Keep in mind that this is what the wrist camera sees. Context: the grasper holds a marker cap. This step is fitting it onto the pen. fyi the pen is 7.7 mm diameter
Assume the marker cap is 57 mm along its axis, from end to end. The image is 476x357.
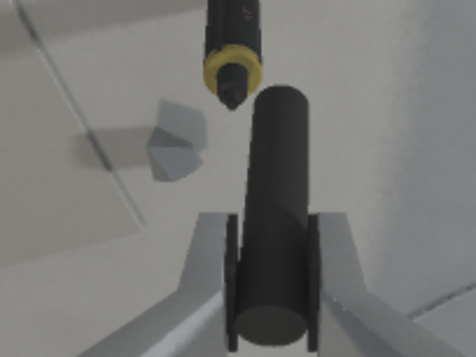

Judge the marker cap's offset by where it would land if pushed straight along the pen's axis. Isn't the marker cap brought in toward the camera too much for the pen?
Yes
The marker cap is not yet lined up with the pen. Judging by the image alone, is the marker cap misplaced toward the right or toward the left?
Toward the right
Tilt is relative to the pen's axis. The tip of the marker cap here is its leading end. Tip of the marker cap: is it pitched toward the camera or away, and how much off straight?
Toward, 5°
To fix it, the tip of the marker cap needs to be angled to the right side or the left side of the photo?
It needs to be angled to the left side.
